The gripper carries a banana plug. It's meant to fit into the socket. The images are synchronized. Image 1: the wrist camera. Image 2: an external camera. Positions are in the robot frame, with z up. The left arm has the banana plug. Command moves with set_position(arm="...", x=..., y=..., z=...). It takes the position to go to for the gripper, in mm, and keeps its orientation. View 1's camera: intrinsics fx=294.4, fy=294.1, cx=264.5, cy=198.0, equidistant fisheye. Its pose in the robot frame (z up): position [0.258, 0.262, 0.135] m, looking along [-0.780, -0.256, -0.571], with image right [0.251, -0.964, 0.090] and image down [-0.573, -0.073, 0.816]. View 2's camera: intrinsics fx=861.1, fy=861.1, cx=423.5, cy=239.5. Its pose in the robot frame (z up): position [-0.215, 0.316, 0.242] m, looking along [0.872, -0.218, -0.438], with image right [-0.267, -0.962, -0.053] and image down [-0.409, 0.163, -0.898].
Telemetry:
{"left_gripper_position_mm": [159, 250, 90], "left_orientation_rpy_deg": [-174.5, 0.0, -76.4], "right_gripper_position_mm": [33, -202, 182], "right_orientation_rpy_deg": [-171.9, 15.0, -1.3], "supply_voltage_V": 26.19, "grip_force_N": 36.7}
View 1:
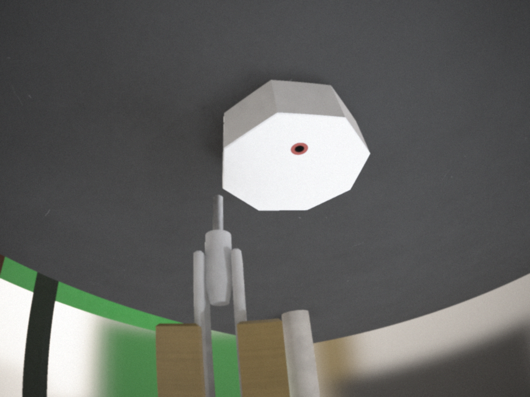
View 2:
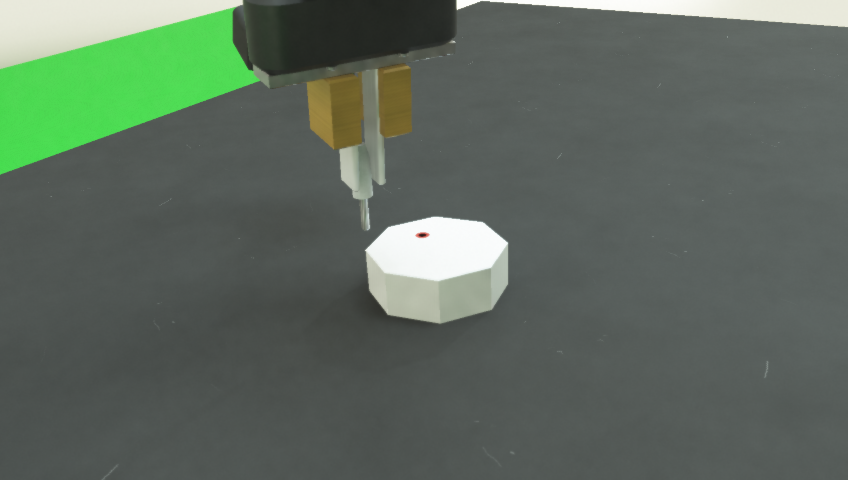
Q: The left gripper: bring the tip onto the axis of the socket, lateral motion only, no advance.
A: set_position(arm="left", x=175, y=218, z=90)

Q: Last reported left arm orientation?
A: [-174.5, 0.0, -76.4]
